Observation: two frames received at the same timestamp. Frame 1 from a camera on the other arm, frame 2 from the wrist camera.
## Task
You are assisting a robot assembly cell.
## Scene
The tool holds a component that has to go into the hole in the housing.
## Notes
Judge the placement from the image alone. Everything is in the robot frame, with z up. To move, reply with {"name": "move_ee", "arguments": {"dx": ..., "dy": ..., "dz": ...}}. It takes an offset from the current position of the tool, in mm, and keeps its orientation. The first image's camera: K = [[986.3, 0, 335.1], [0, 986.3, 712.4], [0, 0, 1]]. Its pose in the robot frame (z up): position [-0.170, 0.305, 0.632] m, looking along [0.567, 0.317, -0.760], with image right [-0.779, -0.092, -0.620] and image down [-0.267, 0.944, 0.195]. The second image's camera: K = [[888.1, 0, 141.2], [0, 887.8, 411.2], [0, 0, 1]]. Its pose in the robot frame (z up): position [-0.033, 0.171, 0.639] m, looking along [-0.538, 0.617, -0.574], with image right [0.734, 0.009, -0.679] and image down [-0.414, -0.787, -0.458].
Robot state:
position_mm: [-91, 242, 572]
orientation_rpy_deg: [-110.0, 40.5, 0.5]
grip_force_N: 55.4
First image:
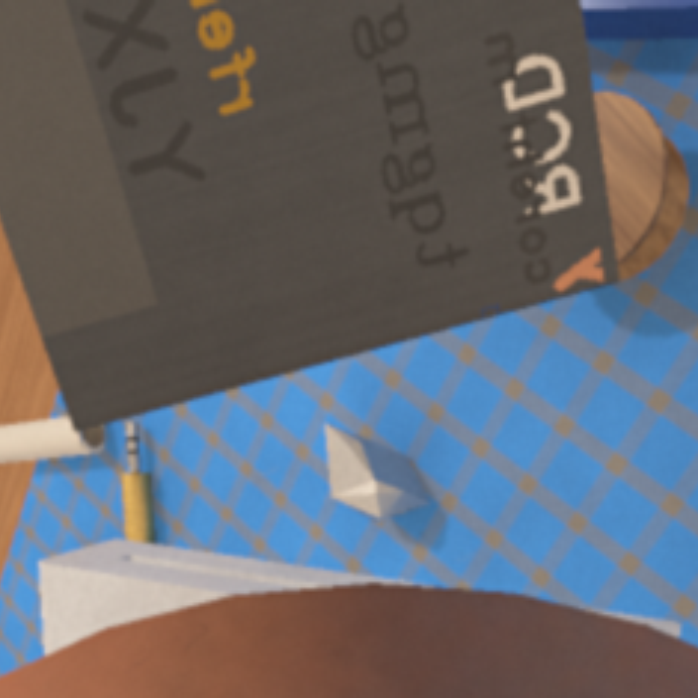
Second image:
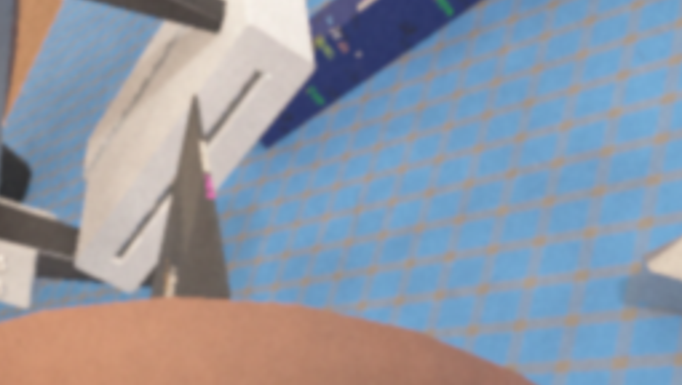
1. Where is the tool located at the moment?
[-91, 242, 572]
